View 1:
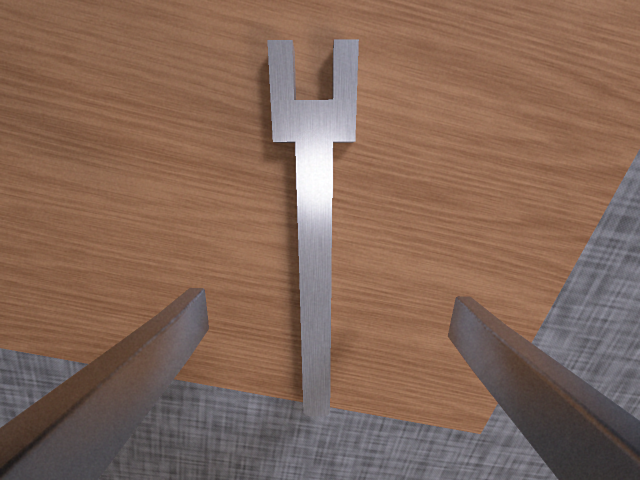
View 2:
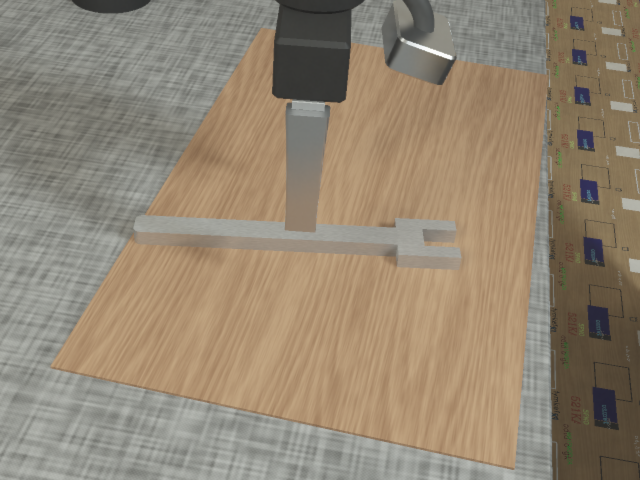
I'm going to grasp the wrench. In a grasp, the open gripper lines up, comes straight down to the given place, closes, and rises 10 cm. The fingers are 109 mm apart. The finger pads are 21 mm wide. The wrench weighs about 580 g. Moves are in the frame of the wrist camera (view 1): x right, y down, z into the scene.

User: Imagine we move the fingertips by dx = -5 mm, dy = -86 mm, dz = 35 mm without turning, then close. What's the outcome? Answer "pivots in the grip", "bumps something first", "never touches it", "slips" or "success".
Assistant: pivots in the grip

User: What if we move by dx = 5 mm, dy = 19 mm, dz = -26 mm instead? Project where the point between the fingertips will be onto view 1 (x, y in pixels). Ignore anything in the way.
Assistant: (347, 388)

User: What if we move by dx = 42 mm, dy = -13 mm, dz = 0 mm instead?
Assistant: (423, 285)

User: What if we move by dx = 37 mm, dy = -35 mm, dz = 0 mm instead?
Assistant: (411, 235)

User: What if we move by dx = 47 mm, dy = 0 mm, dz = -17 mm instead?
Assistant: (455, 326)
